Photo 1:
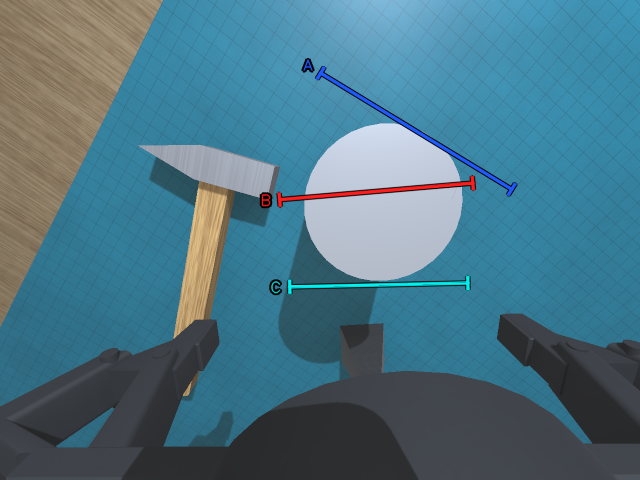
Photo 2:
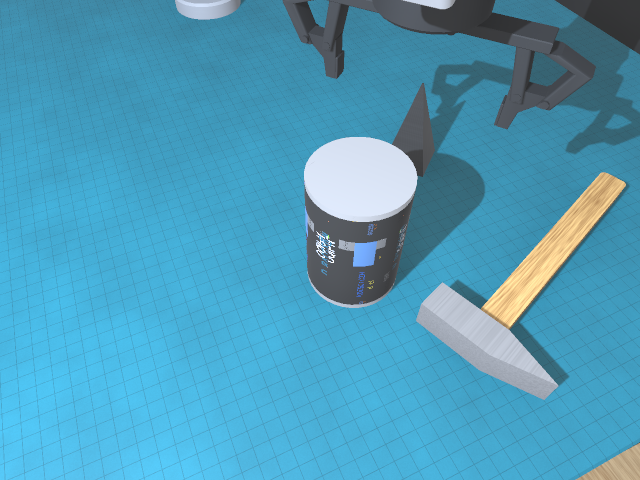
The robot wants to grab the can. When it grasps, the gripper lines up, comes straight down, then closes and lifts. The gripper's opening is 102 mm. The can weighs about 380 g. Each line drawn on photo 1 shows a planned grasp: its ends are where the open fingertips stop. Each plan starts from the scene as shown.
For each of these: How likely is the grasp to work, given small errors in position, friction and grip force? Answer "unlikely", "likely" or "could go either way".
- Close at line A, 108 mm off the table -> unlikely
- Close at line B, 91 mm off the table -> likely
